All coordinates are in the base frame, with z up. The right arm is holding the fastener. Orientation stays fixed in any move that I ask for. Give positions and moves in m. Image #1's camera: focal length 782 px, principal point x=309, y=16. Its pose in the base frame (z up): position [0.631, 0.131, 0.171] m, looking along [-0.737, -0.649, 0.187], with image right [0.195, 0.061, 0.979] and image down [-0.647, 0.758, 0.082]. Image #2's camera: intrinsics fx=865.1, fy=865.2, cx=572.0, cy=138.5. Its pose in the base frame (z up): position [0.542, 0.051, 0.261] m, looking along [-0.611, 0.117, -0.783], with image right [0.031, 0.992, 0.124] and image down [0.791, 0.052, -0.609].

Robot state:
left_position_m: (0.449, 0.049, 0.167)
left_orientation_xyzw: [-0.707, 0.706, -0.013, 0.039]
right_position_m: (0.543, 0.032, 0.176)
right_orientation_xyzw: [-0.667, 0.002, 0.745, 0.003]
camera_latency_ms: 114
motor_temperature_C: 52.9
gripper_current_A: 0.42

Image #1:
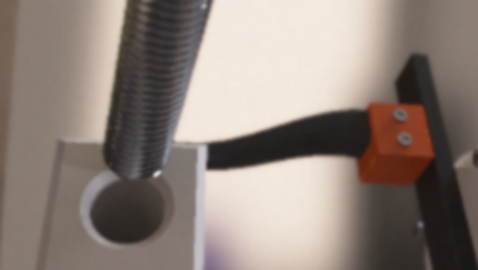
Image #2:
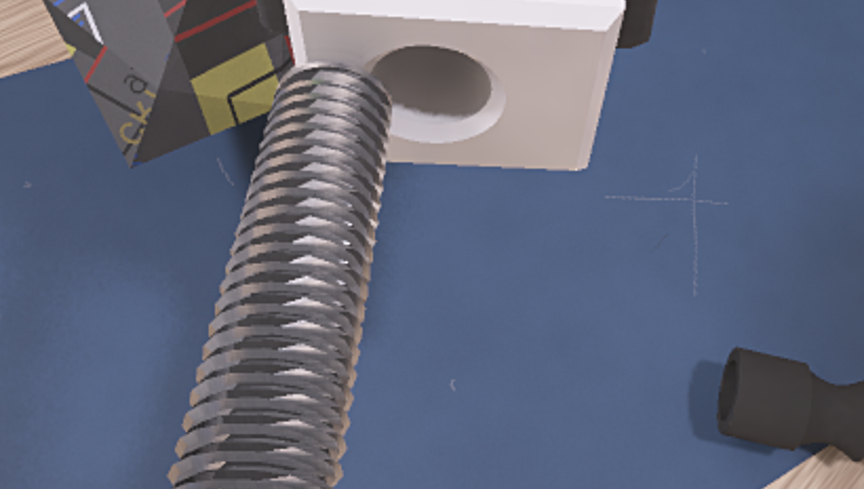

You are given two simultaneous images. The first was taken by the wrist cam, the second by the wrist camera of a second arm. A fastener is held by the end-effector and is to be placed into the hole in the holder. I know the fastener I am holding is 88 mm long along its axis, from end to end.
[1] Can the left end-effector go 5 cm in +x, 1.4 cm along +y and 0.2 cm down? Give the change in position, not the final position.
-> (0.050, 0.014, -0.002)
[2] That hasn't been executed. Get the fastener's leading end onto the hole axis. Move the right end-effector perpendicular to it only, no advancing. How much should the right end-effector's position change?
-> (0.000, 0.013, -0.001)
